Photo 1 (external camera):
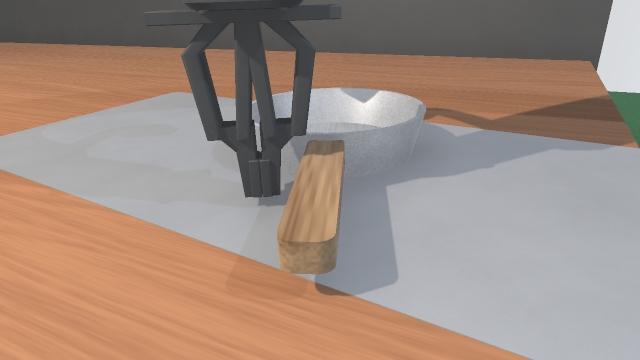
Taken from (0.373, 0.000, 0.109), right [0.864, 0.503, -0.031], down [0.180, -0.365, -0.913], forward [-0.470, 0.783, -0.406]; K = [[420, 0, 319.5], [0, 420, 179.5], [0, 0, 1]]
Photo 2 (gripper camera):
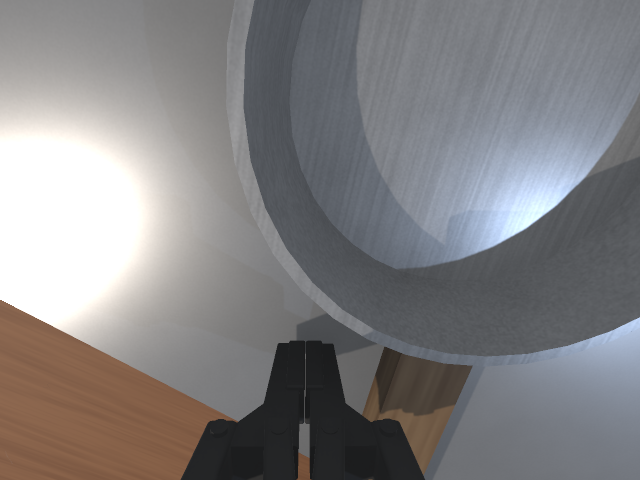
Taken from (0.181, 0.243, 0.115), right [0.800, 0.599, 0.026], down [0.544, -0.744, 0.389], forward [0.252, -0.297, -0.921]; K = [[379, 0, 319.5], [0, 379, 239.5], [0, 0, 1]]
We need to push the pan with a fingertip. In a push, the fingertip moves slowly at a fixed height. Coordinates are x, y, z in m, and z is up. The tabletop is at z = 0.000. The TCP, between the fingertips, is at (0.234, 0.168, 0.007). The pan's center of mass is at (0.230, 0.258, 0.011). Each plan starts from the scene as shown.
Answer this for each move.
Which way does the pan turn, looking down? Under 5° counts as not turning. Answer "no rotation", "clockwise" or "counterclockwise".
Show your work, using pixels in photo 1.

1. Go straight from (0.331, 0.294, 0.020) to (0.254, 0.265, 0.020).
Center of mass: (332, 138)
Path: (487, 131) to (366, 128)
Looking along the push, its line passes 0.003 m left of the center of mass.
That leaves almost no lever to turn it.
Answer: no rotation

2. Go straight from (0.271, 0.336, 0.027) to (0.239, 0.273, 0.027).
Center of mass: (332, 138)
Path: (421, 99) to (352, 114)
Looking along the push, its line passes 0.002 m left of the center of mass.
That leaves almost no lever to turn it.
Answer: no rotation
